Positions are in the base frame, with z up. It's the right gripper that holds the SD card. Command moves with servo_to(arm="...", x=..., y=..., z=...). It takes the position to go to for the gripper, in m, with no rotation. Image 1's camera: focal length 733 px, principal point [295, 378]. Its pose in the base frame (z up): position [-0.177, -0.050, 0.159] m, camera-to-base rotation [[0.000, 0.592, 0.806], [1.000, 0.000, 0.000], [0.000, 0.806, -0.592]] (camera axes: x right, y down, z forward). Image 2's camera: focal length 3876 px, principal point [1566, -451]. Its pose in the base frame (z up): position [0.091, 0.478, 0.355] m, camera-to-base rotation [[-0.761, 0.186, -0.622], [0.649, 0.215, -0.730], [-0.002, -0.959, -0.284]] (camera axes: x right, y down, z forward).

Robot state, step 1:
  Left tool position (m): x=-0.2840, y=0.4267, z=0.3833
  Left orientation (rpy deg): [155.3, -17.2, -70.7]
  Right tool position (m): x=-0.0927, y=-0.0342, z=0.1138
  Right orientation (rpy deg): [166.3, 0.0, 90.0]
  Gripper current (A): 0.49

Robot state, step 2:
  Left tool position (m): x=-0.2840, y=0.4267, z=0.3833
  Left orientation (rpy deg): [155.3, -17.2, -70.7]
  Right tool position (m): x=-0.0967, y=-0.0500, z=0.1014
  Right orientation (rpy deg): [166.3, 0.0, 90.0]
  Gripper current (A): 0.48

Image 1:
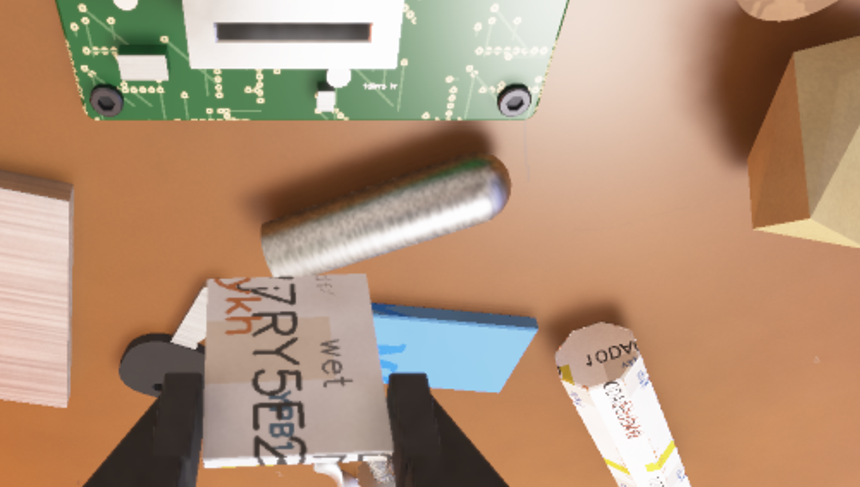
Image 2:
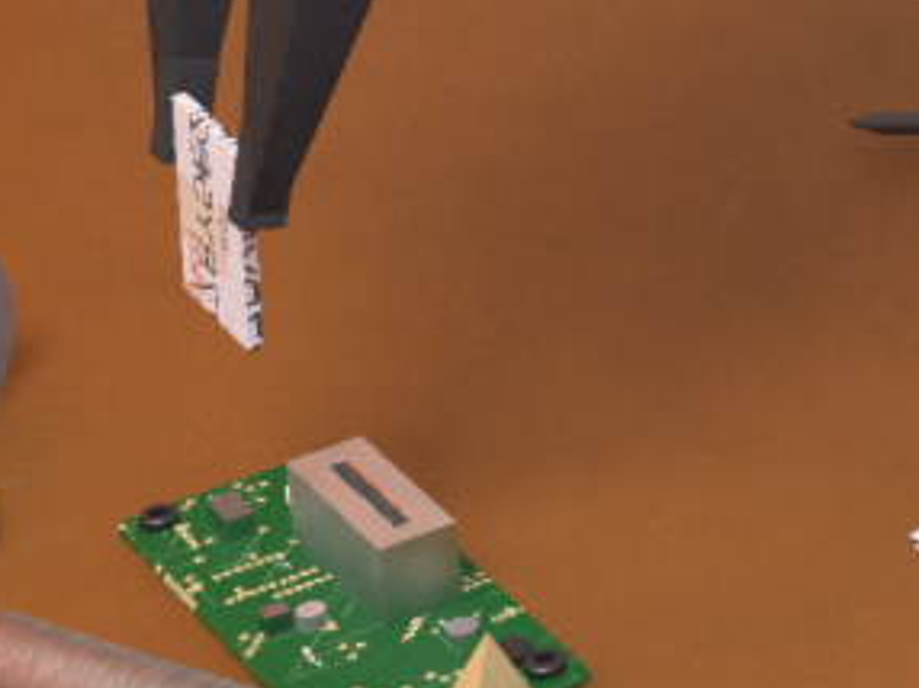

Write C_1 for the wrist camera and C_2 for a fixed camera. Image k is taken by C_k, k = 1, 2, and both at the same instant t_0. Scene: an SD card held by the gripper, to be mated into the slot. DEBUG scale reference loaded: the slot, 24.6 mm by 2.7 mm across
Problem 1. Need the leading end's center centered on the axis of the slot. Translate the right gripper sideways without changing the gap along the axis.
servo_to(arm="right", x=-0.1159, y=-0.0491, z=0.1014)
